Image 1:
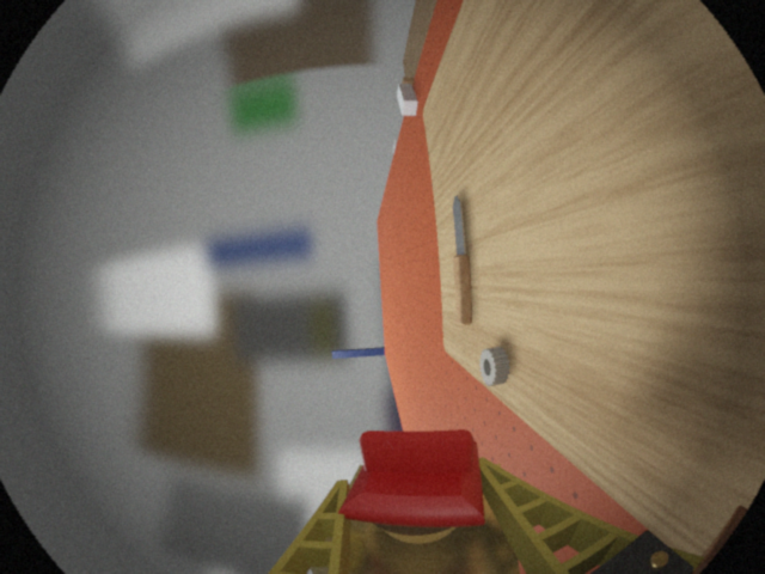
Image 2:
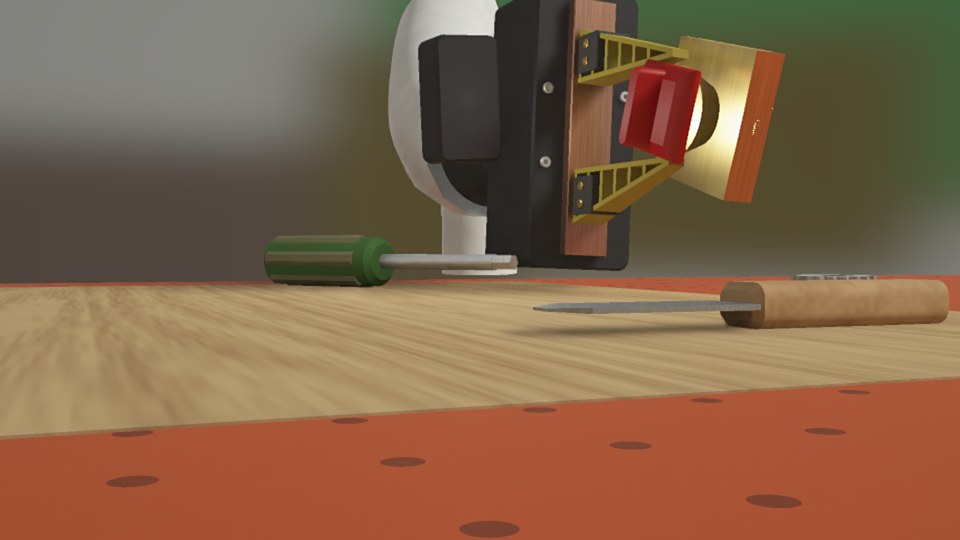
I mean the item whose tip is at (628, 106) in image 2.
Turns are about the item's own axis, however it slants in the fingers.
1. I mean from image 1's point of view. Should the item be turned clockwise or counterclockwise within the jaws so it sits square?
Counterclockwise
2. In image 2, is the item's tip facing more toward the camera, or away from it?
Toward
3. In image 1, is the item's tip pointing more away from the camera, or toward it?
Toward
